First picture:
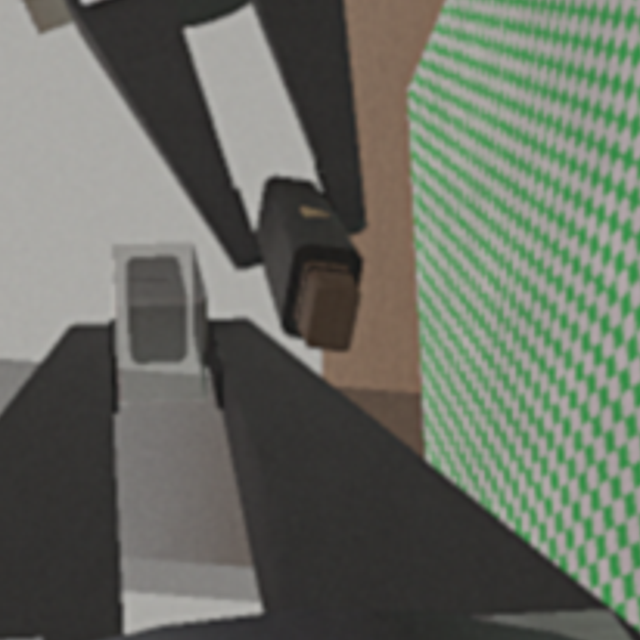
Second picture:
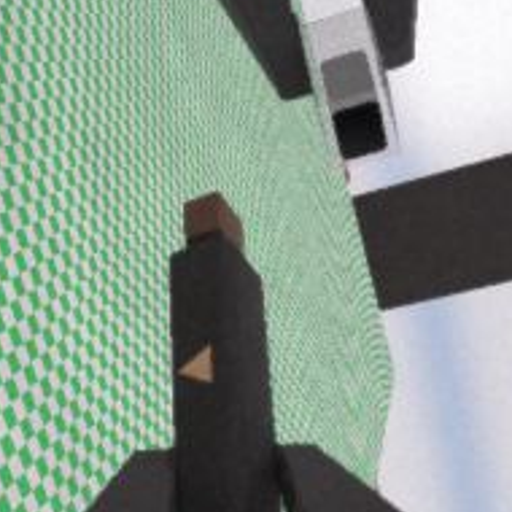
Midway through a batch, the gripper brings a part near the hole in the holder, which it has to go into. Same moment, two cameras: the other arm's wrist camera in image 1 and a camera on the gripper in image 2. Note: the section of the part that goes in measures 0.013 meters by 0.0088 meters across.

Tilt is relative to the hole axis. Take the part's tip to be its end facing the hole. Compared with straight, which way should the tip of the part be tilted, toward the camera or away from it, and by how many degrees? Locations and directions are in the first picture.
Away from the camera, 5°

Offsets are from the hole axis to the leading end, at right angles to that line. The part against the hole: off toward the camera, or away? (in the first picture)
away

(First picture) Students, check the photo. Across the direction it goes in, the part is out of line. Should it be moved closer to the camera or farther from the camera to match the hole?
Closer

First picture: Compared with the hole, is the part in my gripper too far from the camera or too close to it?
It's too far from the camera.

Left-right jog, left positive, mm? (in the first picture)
29 mm

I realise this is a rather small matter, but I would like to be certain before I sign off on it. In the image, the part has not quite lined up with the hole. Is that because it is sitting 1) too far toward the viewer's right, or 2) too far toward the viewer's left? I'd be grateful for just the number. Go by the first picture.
1

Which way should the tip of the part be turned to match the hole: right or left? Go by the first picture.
Right

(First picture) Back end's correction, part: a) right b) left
b
